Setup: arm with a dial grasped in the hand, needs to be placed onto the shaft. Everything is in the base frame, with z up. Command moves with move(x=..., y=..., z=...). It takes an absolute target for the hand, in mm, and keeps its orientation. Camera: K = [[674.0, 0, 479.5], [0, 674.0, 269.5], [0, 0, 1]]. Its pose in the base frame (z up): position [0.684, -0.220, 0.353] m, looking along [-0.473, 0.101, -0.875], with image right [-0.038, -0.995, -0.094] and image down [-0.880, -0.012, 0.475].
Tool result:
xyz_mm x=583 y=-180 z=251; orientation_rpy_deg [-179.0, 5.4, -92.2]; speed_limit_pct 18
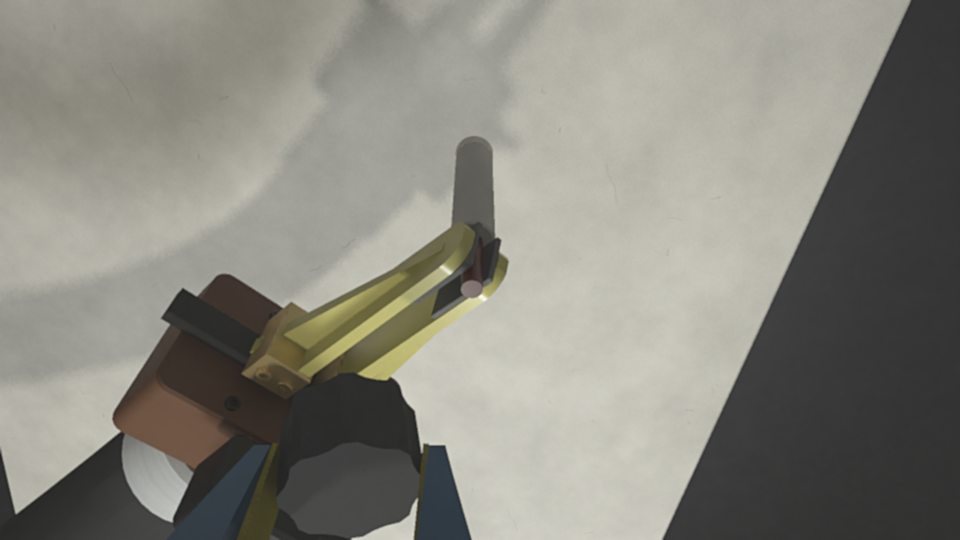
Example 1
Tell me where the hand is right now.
x=583 y=-180 z=251
